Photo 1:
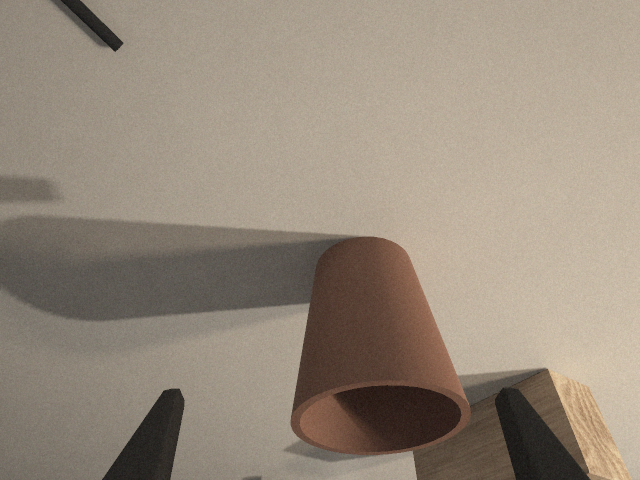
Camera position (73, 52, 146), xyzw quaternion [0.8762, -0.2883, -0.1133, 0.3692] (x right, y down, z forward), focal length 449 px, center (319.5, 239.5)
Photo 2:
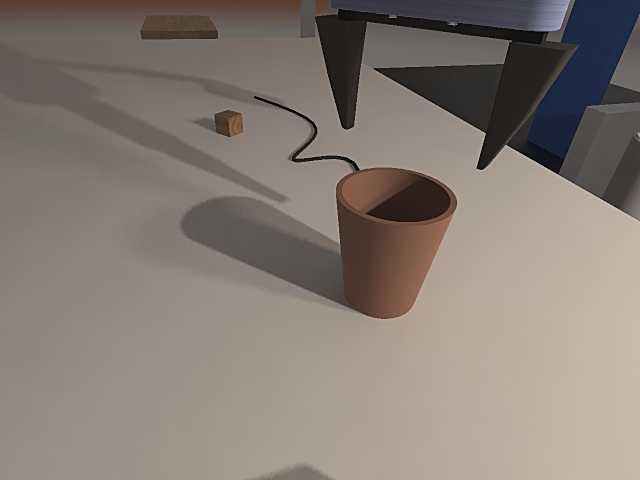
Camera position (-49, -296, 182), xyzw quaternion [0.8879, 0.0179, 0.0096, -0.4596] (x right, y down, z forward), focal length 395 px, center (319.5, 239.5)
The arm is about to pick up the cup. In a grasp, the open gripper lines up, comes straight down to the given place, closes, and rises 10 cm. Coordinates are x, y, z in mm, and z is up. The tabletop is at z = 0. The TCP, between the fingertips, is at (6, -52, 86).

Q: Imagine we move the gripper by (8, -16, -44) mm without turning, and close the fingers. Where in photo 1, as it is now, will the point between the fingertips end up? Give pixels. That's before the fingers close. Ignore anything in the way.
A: (376, 290)

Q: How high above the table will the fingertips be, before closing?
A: 42 mm

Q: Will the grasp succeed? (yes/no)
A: no

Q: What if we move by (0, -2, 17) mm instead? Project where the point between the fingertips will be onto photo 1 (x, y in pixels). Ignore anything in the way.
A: (350, 456)

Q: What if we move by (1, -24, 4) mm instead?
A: (386, 434)

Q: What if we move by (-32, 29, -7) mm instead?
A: (195, 365)

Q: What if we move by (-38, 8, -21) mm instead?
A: (235, 358)

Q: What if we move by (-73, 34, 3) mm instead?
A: (83, 429)

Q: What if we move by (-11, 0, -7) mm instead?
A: (311, 383)

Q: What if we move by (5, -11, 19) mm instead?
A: (383, 469)

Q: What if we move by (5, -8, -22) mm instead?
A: (364, 334)
